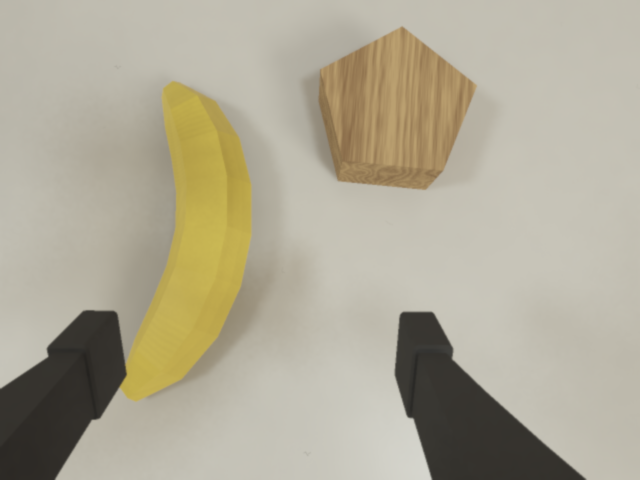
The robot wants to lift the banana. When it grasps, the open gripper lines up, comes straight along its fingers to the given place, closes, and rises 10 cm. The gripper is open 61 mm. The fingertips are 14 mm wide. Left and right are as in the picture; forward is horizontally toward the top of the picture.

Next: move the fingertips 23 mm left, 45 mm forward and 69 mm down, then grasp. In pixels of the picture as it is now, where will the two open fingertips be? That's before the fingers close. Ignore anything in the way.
(145, 216) and (301, 218)

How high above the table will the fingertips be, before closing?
13 mm

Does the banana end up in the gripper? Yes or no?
Yes

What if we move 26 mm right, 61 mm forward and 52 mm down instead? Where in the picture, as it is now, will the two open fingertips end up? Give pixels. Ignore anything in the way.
(267, 164) and (433, 167)

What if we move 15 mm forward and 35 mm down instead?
(174, 286) and (372, 287)
